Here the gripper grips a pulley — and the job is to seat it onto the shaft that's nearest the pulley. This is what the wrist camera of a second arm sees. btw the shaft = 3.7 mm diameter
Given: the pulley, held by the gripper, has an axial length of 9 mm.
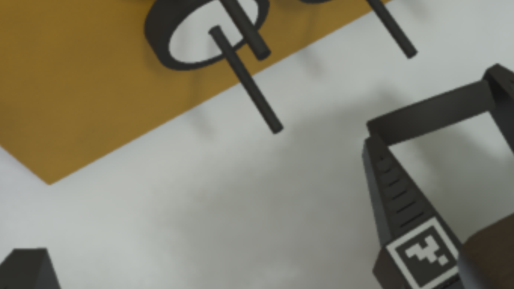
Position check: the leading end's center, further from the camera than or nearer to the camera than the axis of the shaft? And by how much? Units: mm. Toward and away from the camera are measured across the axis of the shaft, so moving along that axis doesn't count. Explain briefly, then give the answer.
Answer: Leading end at (424, 100), shaft at (412, 55)
Gap along the axis ≈ 13.0 mm
Pushed straight on, it lands at (401, 67)
Its miss has a component of 3.1 px further from the camera
Scale that way ≈ 1.09 px/mm
Offset = 3.1 / 1.09 = 2.8 mm
Final answer: 2.8 mm further
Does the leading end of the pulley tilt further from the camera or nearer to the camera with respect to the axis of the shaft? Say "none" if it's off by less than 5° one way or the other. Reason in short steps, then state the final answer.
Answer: If it were straight, the pulley would be seen about 74° from end-on
It's seen about 89° from end-on
Its rear end leans 89 - 74 = 15° further from the camera, so its leading end points nearer to the camera
Final answer: Nearer
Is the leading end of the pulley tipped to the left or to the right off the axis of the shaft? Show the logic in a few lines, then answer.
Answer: Leading end at (424, 100)
10 mm back along its center line: (435, 131)
If it were straight, that would be at (443, 126)
The difference has a component of 9.3 px to the left
At about 3.37 px/mm, that's 9.3 / 3.37 = 2.8 mm
Its rear end leans asin(2.8 / 10) = 16° that way, so its leading end points to the right
Final answer: Right
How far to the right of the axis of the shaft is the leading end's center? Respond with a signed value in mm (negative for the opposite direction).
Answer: -4.9
